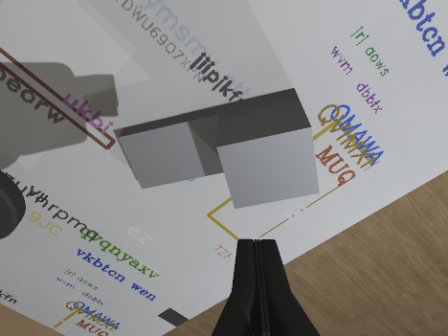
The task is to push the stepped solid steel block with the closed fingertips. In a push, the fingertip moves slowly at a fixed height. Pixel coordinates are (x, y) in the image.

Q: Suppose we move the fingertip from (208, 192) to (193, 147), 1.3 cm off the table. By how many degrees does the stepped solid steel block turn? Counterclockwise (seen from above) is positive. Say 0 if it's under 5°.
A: -28
